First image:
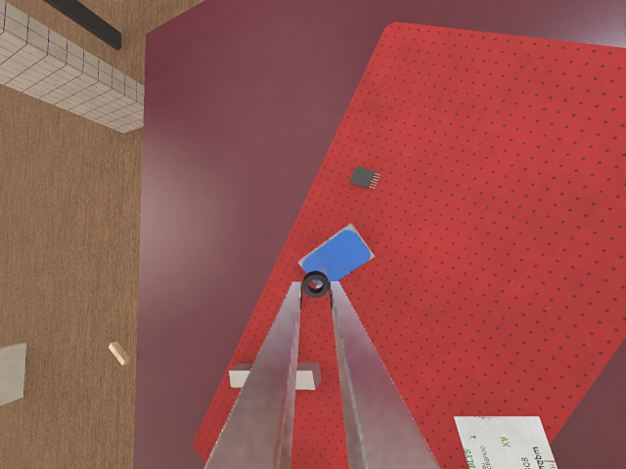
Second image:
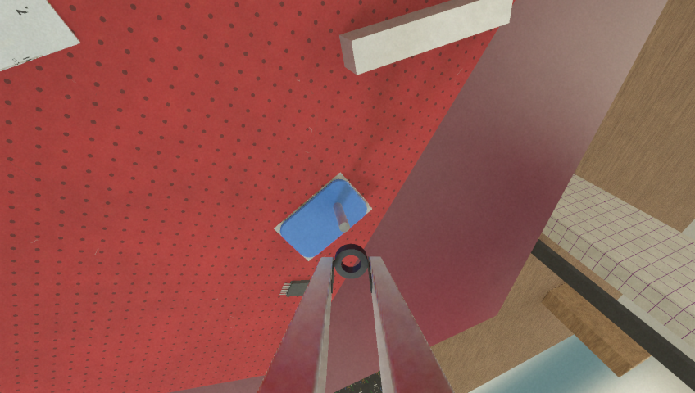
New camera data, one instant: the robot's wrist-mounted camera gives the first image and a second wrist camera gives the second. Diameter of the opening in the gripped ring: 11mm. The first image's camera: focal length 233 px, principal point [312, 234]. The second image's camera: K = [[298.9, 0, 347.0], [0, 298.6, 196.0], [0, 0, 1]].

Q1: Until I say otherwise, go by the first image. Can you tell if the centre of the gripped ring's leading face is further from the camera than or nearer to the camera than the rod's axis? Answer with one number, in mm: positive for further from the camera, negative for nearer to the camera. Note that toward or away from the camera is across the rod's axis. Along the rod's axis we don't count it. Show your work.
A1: The first image: leading end at [315, 281], rod at [320, 288]
The second image: leading end at [350, 258], rod at [344, 227]
Let g be the gap along the axis, d the offset away from the first image's camera, and s the offset to the right in the first image
s ≈ -4.5 mm
In the first image it looks -3.7 mm out along the axis: 0.49 g + 0.87 d + 0.02 s = -3.7
In the second image it looks 17.7 mm out along the axis: 0.44 g - 0.78 d - 0.46 s = 17.7
Solving: g = 14.1 mm, d = -12.1 mm
Final answer: -12.1

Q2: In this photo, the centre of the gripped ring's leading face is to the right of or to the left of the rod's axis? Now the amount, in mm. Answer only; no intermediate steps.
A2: 4.5 mm left
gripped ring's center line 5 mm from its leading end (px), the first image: [315, 285]
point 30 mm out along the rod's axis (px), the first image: [314, 309]
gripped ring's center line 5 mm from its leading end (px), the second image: [351, 262]
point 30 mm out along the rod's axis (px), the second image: [353, 251]
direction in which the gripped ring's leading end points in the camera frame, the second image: [0.00, -0.30, 0.95]
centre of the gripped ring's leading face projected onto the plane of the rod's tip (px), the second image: [347, 246]
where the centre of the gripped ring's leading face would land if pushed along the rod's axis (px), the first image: [318, 273]
